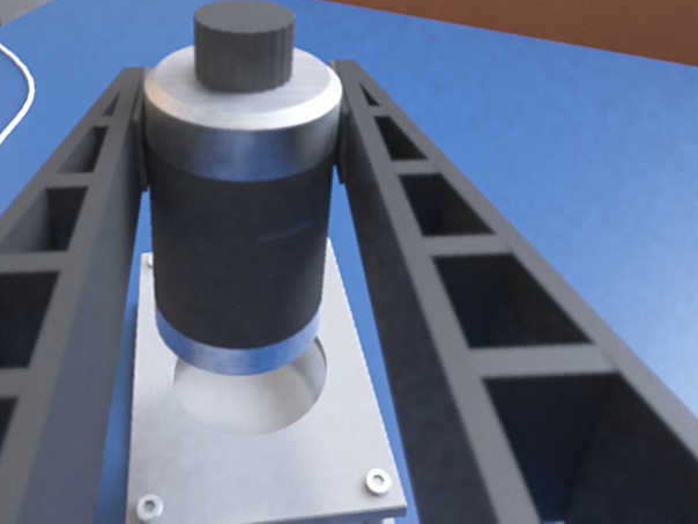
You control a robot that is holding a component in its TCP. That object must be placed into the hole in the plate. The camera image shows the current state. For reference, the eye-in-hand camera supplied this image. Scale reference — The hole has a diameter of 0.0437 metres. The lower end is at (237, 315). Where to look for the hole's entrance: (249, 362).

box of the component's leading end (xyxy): [164, 266, 311, 375]
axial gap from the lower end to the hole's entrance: 37 mm
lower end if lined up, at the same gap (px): (245, 265)
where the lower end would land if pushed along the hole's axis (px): (242, 414)
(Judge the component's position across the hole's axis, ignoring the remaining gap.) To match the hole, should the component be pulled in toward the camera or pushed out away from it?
Pushed out
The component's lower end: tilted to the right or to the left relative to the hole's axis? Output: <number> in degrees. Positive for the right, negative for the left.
-3
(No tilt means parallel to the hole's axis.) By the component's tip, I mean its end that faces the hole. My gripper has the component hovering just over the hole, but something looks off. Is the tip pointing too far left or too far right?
Too far left.
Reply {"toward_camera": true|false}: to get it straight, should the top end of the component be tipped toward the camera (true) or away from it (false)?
{"toward_camera": true}
